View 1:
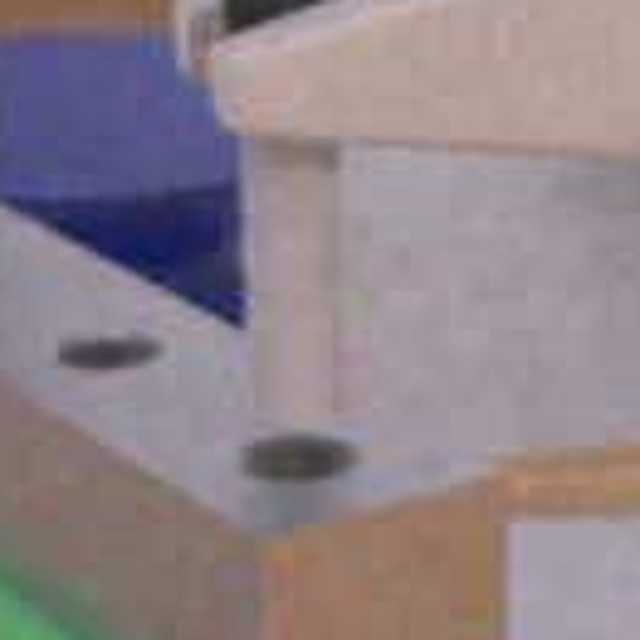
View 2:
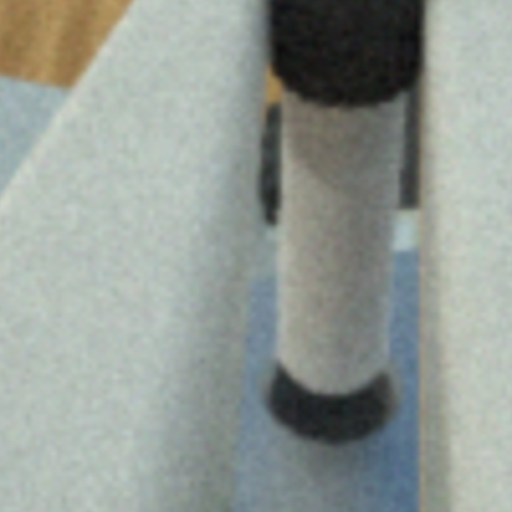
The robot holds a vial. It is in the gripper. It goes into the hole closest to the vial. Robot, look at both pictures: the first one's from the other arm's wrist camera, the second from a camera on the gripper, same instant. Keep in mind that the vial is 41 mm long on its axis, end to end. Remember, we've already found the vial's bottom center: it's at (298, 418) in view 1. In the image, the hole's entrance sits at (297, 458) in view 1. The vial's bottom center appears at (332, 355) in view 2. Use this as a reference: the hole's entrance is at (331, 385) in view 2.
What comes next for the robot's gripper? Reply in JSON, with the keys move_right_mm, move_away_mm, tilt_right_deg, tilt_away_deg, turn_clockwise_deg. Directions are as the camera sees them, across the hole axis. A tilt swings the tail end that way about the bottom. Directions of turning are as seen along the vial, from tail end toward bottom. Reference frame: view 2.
{"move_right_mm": 0.0, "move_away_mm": 0.2, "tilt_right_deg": 0, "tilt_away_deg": 0, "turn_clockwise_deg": 0}
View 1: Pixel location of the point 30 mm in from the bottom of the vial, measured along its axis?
(288, 90)
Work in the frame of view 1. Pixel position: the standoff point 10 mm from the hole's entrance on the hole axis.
(294, 353)
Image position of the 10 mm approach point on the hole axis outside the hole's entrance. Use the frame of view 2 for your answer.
(334, 297)
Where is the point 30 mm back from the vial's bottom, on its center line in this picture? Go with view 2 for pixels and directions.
(345, 59)
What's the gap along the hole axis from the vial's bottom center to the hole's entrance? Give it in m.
0.0038 m
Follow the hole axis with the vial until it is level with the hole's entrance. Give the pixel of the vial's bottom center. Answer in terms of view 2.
(331, 387)
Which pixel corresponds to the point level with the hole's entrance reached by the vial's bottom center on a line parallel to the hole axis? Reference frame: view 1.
(299, 458)
